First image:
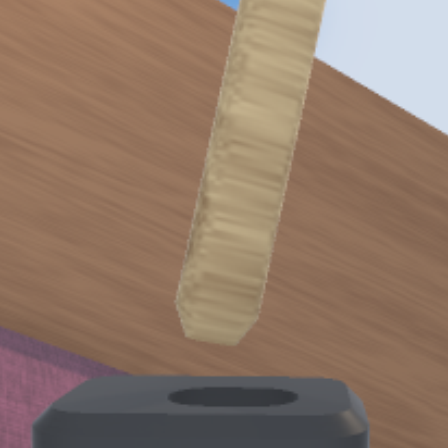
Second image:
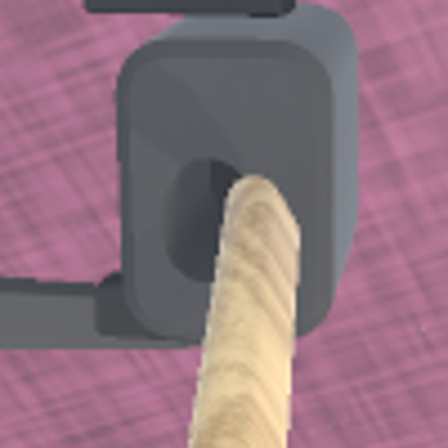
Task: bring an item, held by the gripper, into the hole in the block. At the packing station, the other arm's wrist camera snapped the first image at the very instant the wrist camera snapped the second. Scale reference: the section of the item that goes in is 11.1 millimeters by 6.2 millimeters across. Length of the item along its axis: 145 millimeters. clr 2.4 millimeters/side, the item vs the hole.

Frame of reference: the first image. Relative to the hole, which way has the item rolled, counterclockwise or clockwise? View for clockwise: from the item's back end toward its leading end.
Counterclockwise

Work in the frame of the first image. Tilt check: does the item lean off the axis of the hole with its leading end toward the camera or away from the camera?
Toward

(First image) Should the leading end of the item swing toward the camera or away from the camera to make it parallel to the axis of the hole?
Away

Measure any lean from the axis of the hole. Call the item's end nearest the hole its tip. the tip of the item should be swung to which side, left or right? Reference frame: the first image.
right

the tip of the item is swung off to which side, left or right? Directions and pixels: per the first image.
left

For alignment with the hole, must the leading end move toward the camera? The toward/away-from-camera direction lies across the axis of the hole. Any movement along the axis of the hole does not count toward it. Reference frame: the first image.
Yes

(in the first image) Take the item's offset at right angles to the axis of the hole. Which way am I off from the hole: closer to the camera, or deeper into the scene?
Deeper into the scene.
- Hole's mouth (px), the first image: (233, 396)
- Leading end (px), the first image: (210, 341)
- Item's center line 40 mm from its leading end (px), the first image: (275, 38)
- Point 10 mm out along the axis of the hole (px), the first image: (233, 313)
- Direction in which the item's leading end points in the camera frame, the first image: [-0.21, 0.98, 0.00]
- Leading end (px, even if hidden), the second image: (265, 203)
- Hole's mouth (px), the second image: (207, 221)
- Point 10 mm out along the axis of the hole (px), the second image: (194, 241)
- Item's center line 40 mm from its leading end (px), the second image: (247, 372)
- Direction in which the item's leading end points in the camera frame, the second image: [0.00, -0.45, 0.89]
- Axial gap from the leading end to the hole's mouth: 5.5 mm
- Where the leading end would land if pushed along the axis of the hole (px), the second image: (271, 193)
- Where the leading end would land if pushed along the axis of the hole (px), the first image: (210, 383)

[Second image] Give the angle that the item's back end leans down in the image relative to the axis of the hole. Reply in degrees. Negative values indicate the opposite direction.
11.4

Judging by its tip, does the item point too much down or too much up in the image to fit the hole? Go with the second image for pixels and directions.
up
